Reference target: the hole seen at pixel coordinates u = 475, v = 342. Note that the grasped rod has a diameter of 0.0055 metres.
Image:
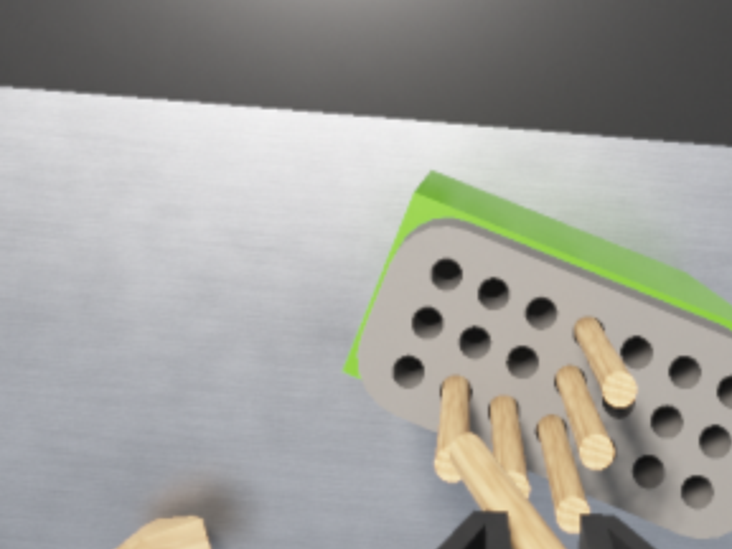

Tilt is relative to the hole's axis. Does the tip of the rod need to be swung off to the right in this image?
Yes.
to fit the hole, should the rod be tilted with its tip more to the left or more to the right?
right
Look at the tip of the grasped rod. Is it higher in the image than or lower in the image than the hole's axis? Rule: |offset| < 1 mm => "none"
Lower
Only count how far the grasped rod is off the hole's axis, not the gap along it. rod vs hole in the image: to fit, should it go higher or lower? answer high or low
high
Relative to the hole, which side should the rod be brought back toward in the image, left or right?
Right
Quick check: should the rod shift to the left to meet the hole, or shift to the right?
It should shift to the right.
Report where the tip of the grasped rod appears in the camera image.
(467,452)
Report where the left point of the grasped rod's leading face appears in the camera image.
(449,453)
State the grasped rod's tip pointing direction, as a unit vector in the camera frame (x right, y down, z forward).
[-0.18, 0.12, 0.98]
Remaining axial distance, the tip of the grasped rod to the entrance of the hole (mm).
Hard to tell from nearly end-on: about 48 to 75 mm. A side view would help.
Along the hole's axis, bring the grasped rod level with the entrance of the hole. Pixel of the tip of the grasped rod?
(468,360)
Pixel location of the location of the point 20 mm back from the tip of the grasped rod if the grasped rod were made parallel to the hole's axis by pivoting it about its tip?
(467,493)
